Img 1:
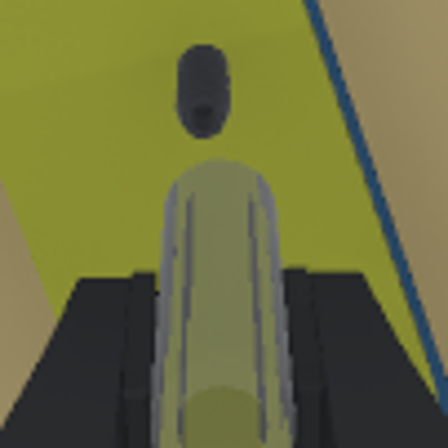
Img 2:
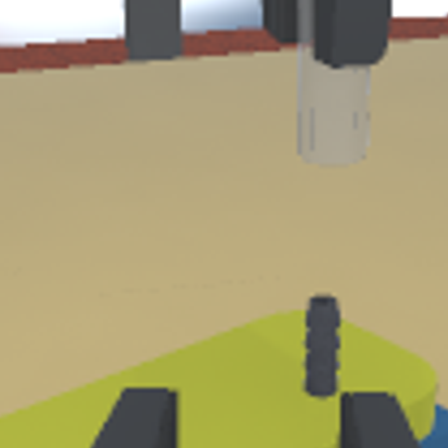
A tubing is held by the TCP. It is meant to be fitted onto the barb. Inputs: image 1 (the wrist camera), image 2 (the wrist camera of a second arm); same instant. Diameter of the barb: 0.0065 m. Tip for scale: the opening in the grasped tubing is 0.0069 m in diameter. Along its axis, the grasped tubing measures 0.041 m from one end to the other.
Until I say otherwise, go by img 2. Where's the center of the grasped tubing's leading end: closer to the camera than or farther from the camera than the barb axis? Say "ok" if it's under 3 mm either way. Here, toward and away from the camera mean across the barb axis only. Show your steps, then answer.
Img 2: leading end at [331, 155], barb at [323, 301]
Img 1: leading end at [220, 211], barb at [203, 118]
Let g be the gap along the axis, d the offset away from img 2's camera, and s the offset to the right in img 2
s ≈ 0.7 mm
In img 2 it looks 23.4 mm out along the axis: 0.9 g + 0.43 d = 23.4
In img 1 it looks 1.7 mm across the axis (right is positive): -0.91 d + 0.42 s = 1.7
Solving: g = 26.7 mm, d = -1.5 mm
Answer: ok

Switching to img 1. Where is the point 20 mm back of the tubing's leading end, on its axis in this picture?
[221, 302]

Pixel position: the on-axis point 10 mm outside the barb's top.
[203, 150]

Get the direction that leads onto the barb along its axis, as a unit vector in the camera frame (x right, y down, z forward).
[-0.03, -0.20, 0.98]

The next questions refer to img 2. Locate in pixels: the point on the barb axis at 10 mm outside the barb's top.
[325, 247]

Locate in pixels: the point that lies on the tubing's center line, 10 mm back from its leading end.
[333, 94]

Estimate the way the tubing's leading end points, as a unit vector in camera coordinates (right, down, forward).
[-0.01, 0.90, 0.45]

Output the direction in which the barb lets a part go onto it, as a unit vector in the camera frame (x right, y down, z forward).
[-0.02, 0.89, 0.45]

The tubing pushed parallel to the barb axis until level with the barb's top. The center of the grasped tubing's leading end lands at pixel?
[327, 305]

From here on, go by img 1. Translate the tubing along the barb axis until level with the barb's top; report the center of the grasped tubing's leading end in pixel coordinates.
[217, 118]

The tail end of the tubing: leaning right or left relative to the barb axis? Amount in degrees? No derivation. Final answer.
0°
